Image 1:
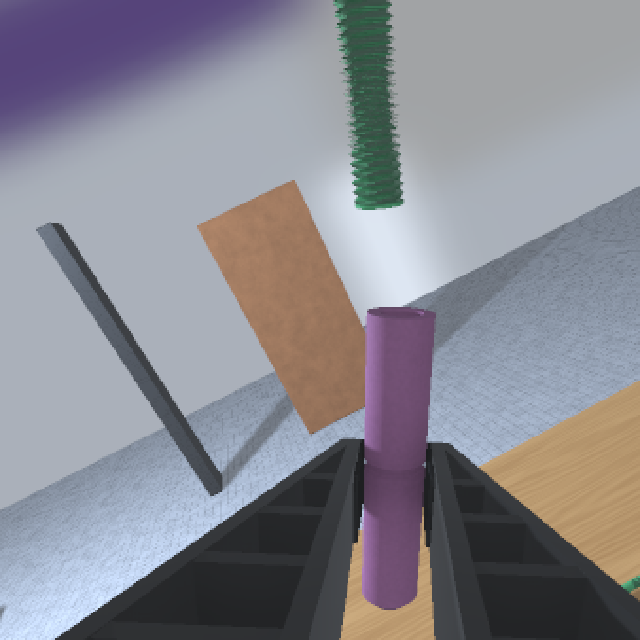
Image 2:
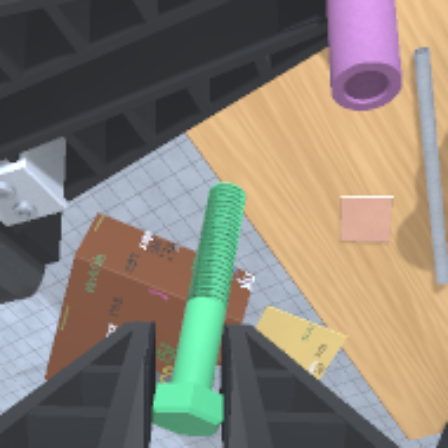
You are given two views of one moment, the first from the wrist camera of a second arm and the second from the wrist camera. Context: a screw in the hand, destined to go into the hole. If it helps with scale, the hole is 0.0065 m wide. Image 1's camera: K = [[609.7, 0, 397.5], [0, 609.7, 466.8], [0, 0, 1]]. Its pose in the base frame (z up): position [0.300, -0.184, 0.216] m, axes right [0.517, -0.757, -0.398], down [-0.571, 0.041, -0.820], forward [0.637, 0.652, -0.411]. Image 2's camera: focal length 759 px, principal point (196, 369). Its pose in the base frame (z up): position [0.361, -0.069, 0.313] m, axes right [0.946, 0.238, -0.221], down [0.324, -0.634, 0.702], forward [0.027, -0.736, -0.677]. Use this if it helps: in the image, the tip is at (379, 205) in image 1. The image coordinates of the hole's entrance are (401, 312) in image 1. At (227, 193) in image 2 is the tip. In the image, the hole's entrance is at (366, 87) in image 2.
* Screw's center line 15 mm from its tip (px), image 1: (366, 48)
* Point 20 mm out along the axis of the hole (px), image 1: (407, 172)
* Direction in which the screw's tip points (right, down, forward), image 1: [0.08, 0.85, 0.51]
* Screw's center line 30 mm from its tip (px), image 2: (194, 367)
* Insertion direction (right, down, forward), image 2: [0.02, -0.94, 0.35]
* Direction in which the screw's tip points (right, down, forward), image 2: [0.17, -0.90, 0.40]
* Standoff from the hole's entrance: 16.0 mm
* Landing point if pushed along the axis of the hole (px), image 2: (228, 109)
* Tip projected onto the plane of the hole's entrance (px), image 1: (376, 343)
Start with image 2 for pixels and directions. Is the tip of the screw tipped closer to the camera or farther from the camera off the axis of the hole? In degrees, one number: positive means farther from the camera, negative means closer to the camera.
5
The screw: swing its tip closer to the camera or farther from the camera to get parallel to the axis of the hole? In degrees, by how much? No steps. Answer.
Closer, 5 degrees
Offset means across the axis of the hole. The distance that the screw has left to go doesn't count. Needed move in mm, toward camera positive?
2.6 mm
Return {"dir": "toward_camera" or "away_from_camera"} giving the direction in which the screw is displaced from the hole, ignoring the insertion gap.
{"dir": "away_from_camera"}
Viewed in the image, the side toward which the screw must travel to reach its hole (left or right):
Right
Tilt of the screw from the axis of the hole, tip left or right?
Right
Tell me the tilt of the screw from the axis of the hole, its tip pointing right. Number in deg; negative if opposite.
8
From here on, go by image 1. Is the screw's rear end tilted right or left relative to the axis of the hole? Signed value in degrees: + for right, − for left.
-7
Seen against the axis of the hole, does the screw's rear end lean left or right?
Left
